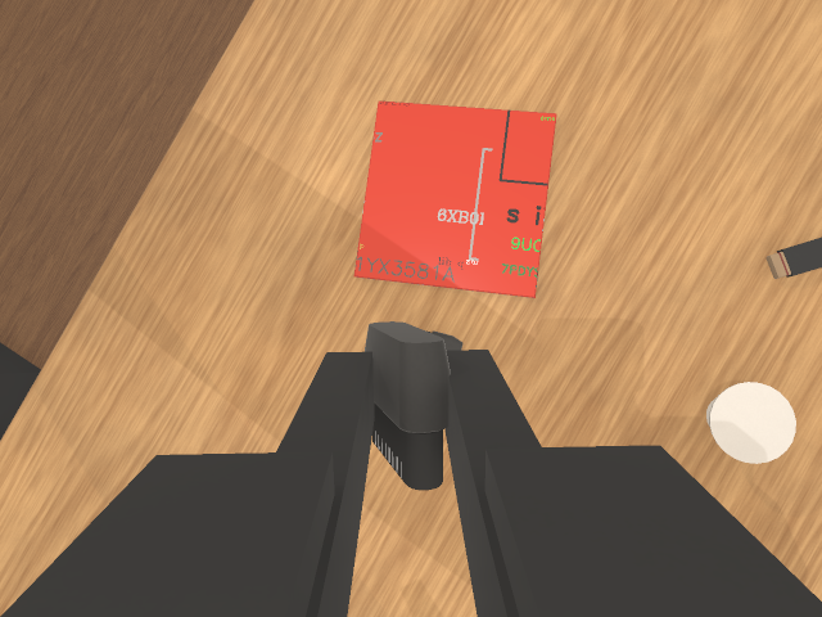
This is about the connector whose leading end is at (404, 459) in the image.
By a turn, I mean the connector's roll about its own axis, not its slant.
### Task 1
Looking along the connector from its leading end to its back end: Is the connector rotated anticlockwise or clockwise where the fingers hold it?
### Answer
clockwise
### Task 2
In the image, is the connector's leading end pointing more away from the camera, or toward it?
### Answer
away
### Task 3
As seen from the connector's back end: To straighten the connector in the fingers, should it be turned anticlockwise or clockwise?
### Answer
clockwise
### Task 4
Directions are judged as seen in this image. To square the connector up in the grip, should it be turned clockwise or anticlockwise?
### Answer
clockwise
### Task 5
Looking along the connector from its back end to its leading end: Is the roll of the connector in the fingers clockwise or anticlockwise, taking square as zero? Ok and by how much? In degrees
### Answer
anticlockwise, 18.7 degrees
